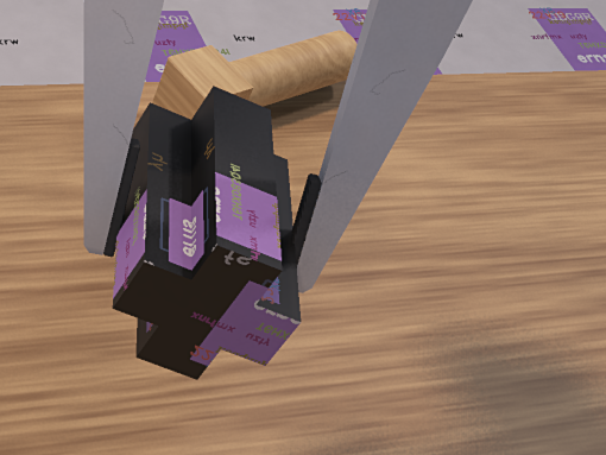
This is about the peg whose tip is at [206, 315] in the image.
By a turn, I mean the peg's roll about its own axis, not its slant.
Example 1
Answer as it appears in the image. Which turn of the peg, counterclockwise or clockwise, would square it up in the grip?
counterclockwise
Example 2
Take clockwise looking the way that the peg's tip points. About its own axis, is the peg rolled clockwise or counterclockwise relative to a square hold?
counterclockwise
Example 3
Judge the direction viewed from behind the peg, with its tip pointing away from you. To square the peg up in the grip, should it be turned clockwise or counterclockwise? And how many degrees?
clockwise, 13.4 deg
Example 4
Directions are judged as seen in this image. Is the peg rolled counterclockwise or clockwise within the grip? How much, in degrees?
clockwise, 13.4 deg
